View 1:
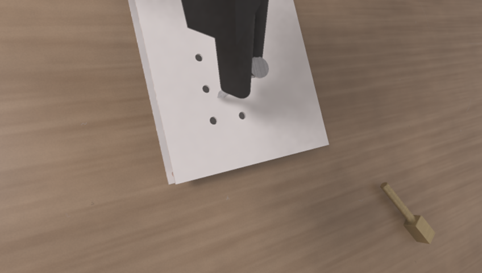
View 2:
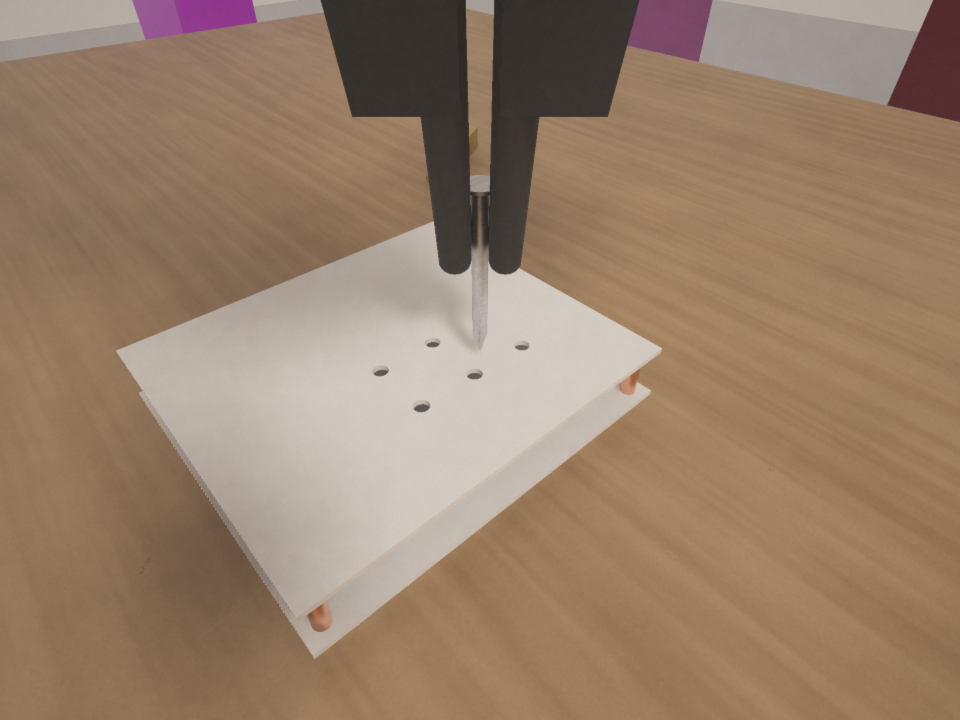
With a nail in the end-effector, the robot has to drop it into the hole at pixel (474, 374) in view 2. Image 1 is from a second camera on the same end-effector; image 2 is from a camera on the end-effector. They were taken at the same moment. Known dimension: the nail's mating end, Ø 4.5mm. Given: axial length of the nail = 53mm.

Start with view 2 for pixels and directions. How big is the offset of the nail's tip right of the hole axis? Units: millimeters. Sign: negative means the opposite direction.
1.7
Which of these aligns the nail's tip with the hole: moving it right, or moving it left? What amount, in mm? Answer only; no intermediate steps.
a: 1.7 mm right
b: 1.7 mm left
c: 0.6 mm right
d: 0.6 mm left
b
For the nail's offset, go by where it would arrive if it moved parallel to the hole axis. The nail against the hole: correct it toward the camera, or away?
toward the camera
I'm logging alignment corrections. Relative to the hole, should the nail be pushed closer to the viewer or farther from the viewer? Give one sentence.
It should be pushed closer to the viewer.
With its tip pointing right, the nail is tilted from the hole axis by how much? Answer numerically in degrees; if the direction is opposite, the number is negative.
0
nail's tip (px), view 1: [217, 97]
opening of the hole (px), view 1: [206, 88]
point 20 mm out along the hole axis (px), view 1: [217, 78]
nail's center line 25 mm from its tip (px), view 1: [234, 85]
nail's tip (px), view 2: [479, 349]
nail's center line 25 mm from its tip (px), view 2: [479, 280]
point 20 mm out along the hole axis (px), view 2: [474, 320]
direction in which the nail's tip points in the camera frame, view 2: [0.00, 0.76, 0.65]
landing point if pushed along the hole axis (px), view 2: [479, 356]
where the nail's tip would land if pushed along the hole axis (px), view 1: [216, 98]
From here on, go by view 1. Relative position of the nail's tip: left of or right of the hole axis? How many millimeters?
right, 6.5 mm
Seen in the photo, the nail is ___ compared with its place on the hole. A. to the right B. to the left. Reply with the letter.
A
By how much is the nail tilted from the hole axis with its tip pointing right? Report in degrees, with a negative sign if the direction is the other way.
0
